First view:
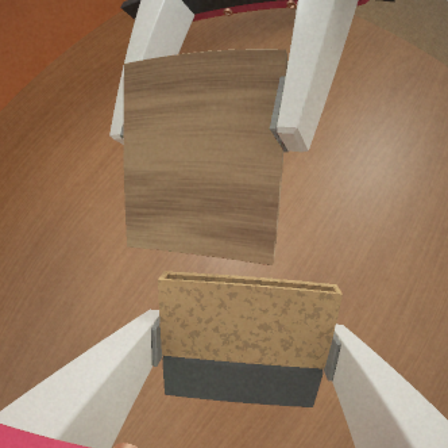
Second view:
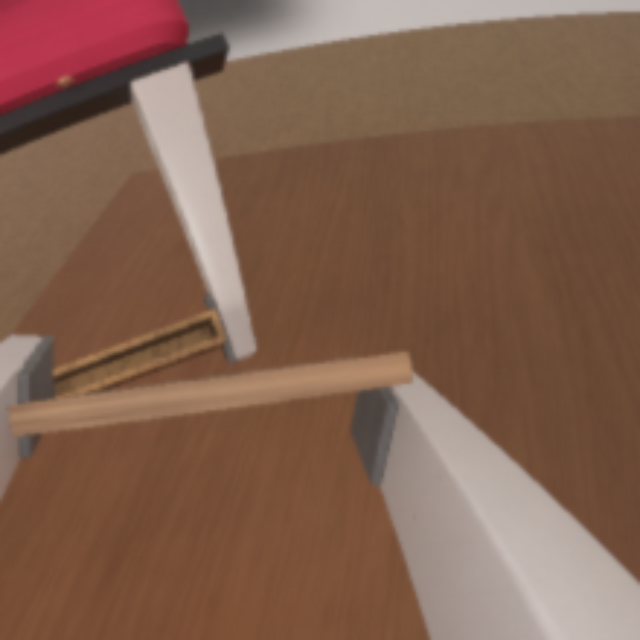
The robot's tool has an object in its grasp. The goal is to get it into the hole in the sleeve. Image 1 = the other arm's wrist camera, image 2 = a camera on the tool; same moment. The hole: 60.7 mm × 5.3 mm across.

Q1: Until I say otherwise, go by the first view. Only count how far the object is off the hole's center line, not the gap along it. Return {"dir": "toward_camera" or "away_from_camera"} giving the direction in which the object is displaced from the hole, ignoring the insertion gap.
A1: {"dir": "away_from_camera"}
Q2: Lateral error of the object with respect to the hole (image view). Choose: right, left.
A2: Left
